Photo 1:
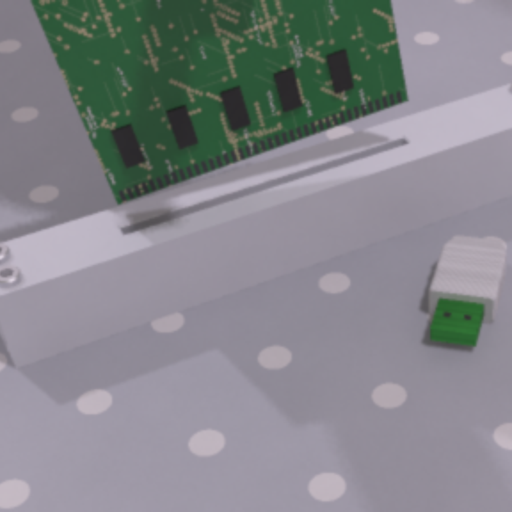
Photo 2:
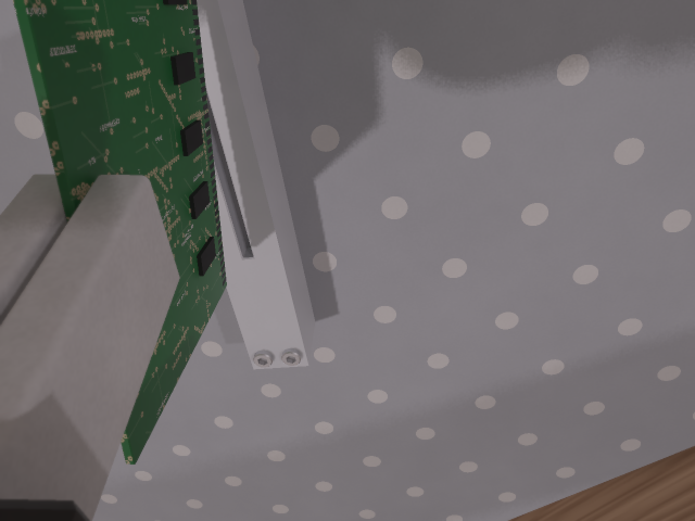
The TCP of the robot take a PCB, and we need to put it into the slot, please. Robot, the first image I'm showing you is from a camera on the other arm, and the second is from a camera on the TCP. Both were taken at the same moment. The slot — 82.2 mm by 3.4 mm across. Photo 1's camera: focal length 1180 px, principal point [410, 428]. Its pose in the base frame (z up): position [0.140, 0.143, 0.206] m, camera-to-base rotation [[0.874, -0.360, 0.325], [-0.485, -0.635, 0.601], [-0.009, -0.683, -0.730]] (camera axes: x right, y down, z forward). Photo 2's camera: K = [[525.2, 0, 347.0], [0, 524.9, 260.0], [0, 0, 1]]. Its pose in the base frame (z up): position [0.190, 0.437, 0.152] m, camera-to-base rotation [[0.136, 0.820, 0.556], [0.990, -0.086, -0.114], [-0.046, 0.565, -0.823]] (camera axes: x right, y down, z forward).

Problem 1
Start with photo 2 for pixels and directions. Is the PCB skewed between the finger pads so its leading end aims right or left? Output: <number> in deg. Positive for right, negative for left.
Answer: 1
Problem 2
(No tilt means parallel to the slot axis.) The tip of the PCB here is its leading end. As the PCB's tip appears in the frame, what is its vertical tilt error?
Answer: Tip tilted down
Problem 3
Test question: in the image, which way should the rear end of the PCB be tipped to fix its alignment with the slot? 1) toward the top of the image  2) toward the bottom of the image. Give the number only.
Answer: 2
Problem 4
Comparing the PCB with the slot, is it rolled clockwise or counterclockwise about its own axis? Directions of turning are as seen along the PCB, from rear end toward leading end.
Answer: Clockwise
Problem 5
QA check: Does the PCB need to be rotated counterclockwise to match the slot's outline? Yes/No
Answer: Yes
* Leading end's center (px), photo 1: [265, 151]
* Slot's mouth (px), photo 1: [270, 183]
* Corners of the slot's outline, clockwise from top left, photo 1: [120, 226], [402, 136], [408, 142], [124, 234]
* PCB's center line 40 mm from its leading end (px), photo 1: [223, 11]
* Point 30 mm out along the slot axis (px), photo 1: [258, 81]
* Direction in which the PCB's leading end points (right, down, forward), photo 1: [0.15, 0.64, 0.75]
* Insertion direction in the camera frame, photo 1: [0.01, 0.68, 0.73]
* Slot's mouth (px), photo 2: [209, 126]
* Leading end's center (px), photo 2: [208, 140]
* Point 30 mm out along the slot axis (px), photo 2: [172, 177]
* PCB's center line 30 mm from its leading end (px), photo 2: [165, 176]
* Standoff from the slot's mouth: 9 mm
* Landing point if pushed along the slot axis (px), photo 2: [217, 127]
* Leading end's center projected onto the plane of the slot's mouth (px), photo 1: [268, 179]
